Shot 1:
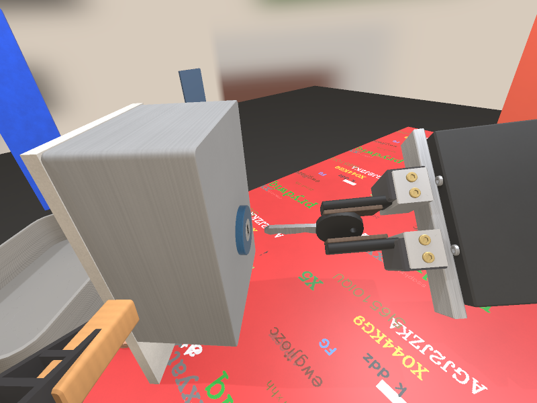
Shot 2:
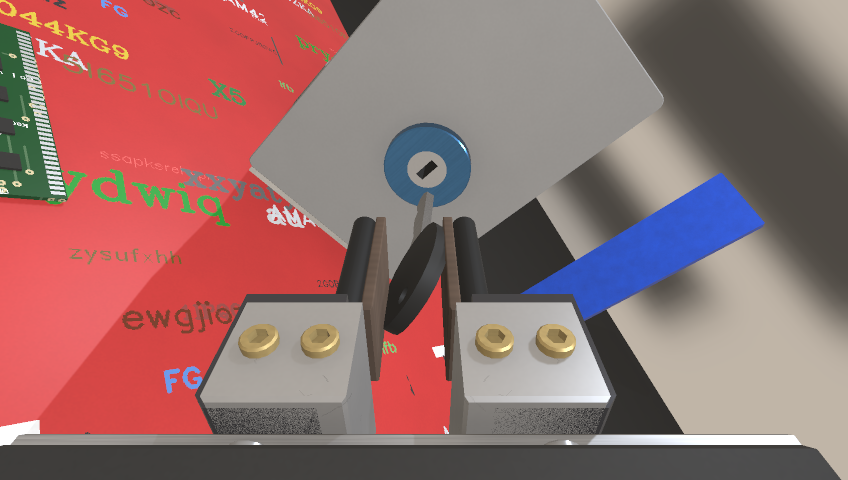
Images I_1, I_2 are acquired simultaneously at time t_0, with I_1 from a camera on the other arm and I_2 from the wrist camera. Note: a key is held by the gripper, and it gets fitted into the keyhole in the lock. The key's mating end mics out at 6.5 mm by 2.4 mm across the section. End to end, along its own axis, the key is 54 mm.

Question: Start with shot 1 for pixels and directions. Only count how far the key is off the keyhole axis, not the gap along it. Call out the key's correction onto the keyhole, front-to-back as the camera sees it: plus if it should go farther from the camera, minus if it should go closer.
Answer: -5.1 mm
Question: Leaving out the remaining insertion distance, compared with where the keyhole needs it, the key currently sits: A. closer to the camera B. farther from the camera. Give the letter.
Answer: B
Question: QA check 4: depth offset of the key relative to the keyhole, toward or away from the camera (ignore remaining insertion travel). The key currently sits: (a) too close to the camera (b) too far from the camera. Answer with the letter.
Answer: b
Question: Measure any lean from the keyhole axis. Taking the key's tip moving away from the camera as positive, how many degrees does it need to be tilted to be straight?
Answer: -3°
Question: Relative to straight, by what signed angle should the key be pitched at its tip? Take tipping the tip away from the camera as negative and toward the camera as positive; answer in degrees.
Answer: +3°
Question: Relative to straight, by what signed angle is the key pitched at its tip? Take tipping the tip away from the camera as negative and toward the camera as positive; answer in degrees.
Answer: -3°
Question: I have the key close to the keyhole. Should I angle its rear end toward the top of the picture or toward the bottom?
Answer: Bottom
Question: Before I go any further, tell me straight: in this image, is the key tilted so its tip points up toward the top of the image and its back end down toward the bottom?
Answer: No
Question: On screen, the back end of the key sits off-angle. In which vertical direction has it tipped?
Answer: Up
